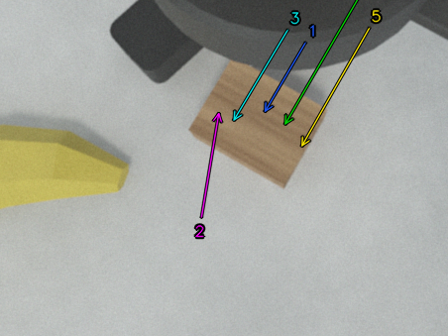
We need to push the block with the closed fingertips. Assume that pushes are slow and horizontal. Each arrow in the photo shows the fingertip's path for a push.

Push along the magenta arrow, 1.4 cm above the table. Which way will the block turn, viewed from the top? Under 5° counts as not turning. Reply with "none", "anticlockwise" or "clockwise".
clockwise

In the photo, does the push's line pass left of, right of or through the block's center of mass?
Left of it

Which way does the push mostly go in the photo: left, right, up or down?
up

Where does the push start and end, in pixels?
From (201, 217) to (218, 113)
